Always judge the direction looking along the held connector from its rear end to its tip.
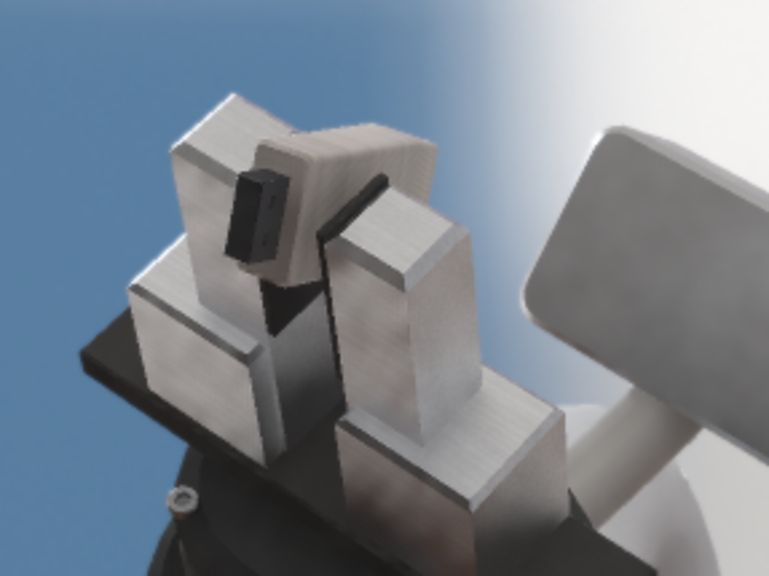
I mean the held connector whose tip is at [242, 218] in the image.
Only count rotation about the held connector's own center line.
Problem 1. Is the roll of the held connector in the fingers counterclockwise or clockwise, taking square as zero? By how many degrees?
10° clockwise
